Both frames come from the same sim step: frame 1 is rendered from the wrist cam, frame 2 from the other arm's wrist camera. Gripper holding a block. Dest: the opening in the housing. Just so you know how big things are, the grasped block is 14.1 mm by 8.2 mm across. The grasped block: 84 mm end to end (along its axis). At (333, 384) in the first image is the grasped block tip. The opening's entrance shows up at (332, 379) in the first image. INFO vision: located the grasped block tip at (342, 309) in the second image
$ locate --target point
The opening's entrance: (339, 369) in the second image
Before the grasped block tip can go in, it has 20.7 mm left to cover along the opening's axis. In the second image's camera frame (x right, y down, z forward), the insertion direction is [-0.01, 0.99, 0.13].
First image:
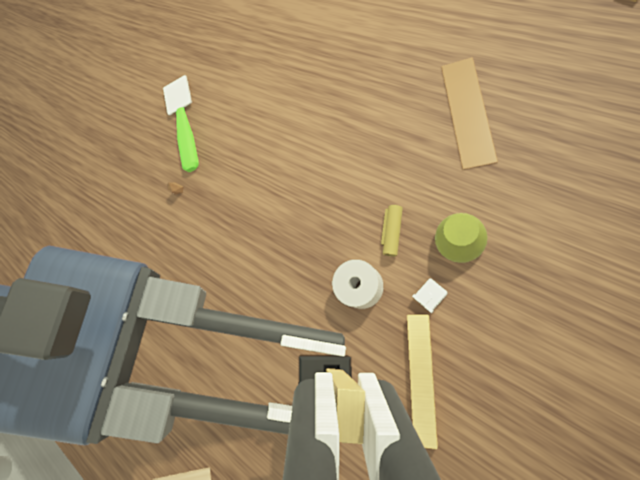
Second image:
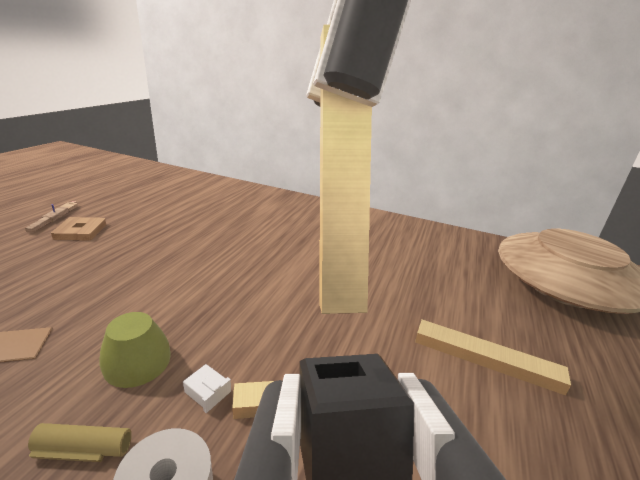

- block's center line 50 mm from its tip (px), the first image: (341, 398)
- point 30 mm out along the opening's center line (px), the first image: (335, 385)
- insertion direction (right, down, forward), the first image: [0.00, 0.28, 0.96]
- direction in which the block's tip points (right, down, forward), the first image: [-0.01, 0.28, 0.96]
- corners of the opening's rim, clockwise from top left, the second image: (314, 364), (358, 361), (366, 375), (318, 379)
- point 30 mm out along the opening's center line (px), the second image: (341, 280)
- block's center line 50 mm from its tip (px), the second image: (344, 149)
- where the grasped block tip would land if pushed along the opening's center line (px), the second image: (341, 370)
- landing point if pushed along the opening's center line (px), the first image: (331, 380)
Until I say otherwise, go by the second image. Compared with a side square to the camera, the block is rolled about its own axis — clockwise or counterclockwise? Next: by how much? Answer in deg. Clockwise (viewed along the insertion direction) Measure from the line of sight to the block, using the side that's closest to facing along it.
counterclockwise, 9°
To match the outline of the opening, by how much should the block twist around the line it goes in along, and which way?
Anticlockwise, 4°.
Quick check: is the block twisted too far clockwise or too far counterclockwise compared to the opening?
clockwise
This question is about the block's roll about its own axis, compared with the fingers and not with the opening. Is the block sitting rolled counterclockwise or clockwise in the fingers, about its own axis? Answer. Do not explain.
clockwise
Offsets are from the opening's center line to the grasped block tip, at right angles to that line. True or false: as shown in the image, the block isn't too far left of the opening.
True
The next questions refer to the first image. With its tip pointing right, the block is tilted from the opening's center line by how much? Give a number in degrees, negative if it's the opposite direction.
0
